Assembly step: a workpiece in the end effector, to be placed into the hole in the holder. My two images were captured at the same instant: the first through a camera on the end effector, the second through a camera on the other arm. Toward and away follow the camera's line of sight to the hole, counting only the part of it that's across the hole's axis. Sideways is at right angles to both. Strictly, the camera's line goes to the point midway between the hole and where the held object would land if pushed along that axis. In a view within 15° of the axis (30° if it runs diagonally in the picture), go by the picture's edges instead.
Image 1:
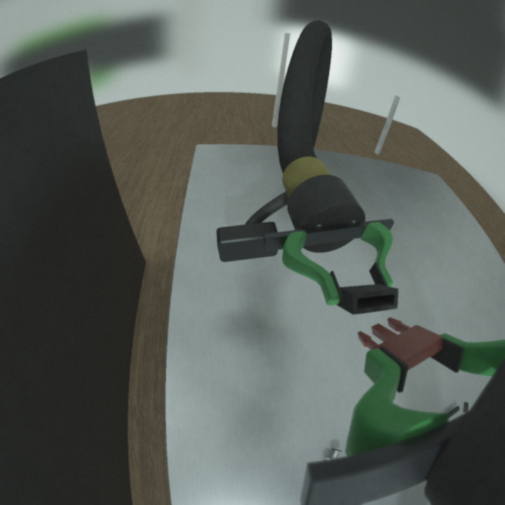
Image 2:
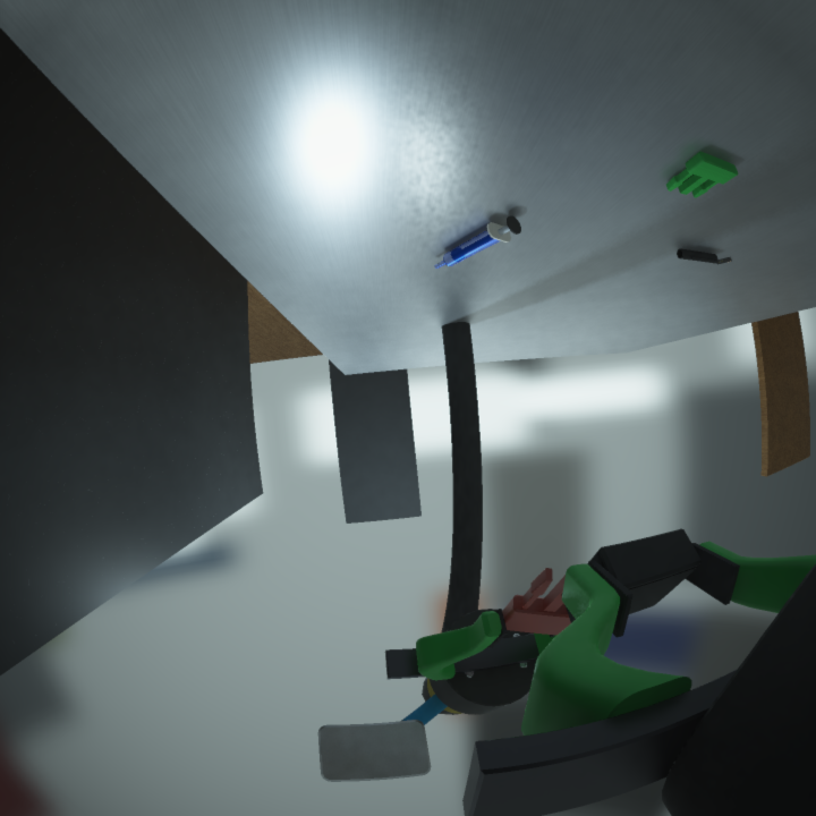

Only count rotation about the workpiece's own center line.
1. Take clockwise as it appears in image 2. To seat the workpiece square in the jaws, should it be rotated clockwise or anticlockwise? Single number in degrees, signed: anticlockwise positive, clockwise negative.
17

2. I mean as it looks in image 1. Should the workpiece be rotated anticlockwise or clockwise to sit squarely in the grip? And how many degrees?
17° clockwise

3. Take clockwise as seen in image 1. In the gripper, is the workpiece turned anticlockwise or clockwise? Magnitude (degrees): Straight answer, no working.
17° anticlockwise

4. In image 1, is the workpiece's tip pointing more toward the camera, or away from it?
Away

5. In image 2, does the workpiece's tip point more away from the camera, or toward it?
Toward

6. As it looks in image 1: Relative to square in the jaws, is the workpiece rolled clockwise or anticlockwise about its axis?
Anticlockwise
